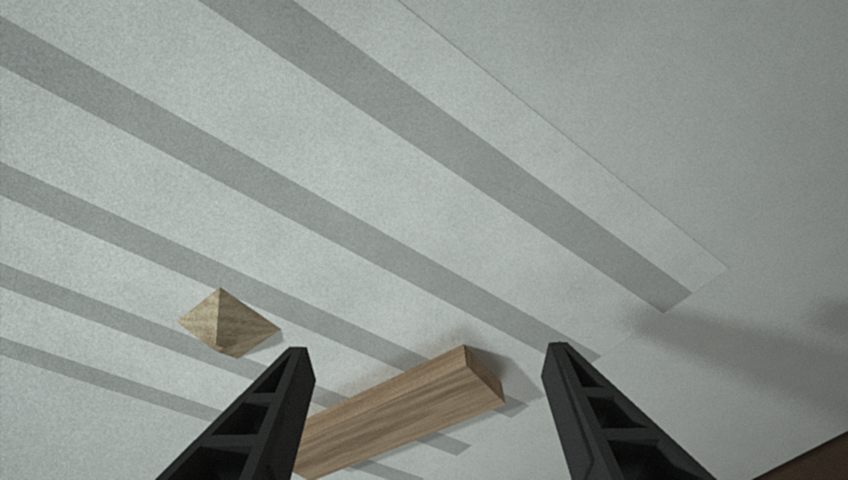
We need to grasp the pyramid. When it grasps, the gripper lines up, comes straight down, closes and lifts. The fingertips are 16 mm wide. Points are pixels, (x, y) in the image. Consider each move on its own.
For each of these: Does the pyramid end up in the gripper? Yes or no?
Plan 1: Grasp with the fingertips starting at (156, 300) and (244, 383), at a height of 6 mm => No
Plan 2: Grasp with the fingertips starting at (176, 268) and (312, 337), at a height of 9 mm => No
